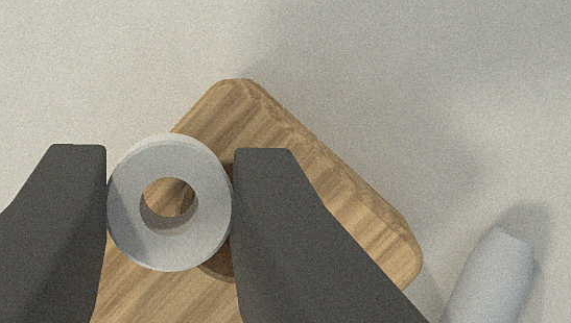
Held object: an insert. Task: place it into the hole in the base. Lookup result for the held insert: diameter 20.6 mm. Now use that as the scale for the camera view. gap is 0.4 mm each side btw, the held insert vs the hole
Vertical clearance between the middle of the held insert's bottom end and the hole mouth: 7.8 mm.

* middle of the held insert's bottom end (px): (169, 190)
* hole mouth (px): (236, 221)
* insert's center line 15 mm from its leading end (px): (169, 205)
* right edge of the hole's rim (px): (295, 223)
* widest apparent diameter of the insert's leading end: 116 px
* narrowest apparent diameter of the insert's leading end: 115 px
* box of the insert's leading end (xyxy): [111, 133, 227, 248]
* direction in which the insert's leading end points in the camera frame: [0.00, 0.00, 1.00]
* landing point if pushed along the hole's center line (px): (178, 184)

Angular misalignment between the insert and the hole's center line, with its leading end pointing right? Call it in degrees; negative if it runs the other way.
-12

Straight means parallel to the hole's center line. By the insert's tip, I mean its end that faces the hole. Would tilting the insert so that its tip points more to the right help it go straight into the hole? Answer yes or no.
yes

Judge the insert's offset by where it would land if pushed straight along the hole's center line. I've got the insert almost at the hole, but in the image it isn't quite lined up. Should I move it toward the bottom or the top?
bottom
